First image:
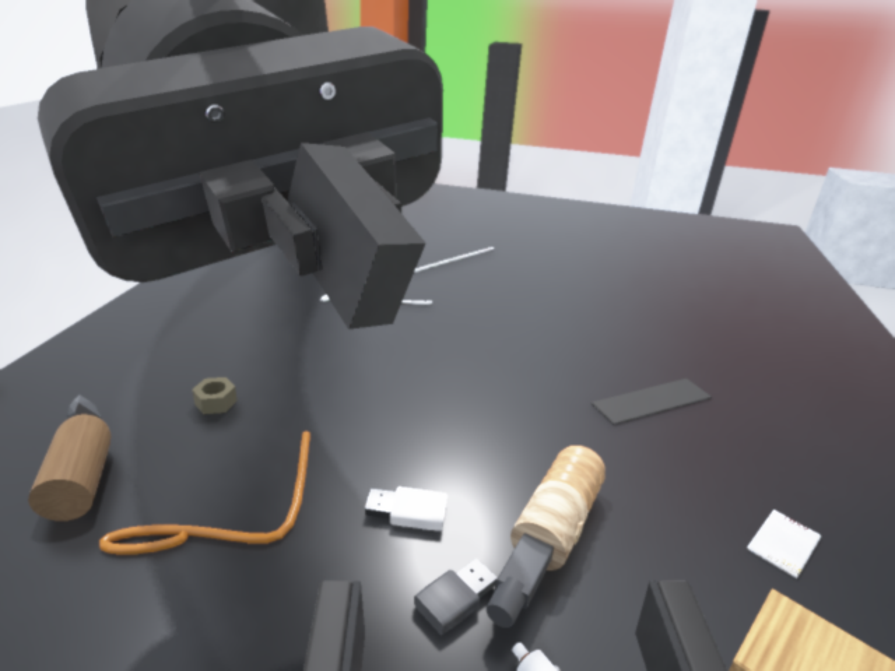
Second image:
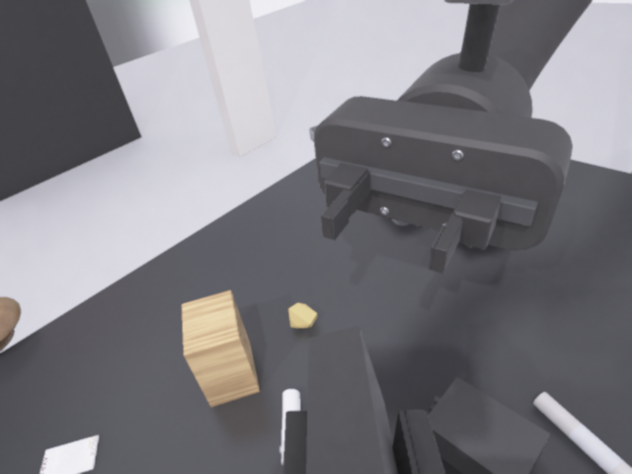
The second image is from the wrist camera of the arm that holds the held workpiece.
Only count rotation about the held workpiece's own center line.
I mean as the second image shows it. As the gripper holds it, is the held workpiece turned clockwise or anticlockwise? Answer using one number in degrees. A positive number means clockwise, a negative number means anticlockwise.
-18
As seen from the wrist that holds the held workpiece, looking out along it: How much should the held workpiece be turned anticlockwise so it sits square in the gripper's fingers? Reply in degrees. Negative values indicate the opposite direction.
-18
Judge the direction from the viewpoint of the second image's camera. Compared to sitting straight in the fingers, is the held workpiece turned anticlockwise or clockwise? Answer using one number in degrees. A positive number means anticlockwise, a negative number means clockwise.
+18
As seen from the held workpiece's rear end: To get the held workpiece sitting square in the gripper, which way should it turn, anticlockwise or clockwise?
clockwise
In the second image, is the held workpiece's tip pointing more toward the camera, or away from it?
away
